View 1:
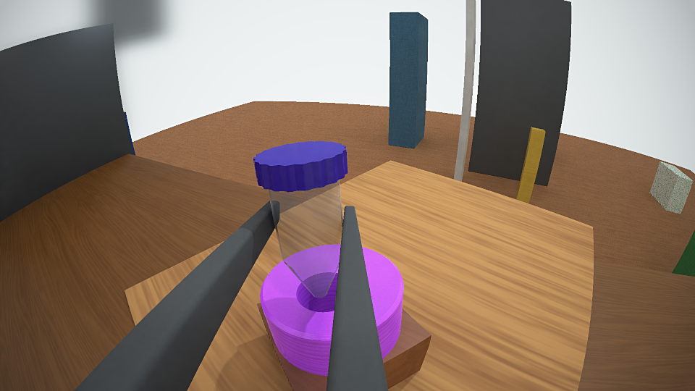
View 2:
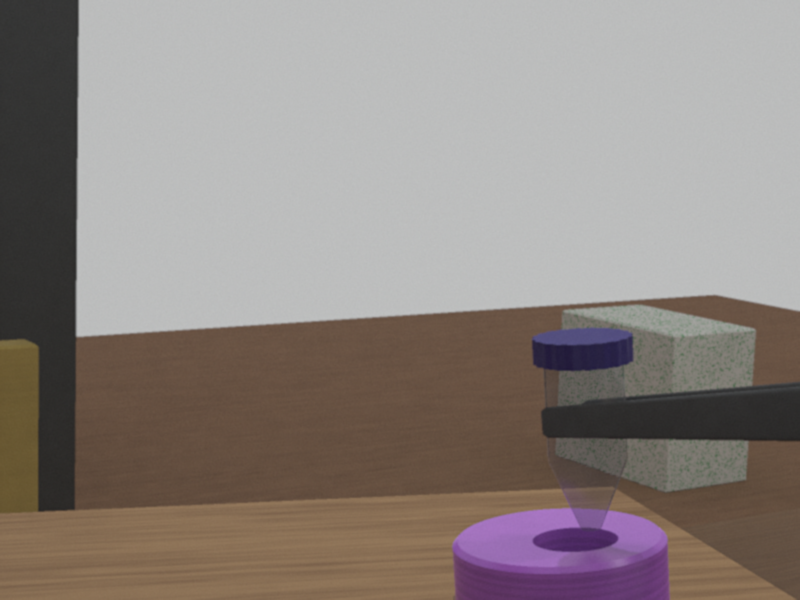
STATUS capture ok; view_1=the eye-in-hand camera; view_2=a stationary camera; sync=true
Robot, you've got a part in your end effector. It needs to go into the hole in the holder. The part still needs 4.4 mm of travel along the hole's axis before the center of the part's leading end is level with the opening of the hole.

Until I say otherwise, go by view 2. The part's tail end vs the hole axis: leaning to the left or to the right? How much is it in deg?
0°
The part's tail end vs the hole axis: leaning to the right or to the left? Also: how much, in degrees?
0°
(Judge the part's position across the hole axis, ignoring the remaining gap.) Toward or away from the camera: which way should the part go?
Away from the camera
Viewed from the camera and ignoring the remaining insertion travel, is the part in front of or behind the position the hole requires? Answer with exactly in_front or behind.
in_front
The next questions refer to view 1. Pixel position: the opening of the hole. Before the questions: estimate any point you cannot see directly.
(325, 290)
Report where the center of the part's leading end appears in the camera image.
(319, 293)
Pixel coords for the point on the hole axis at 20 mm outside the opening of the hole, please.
(320, 254)
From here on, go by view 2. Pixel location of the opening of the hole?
(575, 539)
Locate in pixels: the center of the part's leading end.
(591, 528)
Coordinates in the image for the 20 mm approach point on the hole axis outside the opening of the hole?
(572, 477)
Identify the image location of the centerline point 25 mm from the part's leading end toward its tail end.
(587, 449)
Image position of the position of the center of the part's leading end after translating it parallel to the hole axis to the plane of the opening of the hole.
(591, 542)
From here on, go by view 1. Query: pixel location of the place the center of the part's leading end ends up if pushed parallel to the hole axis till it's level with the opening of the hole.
(321, 300)
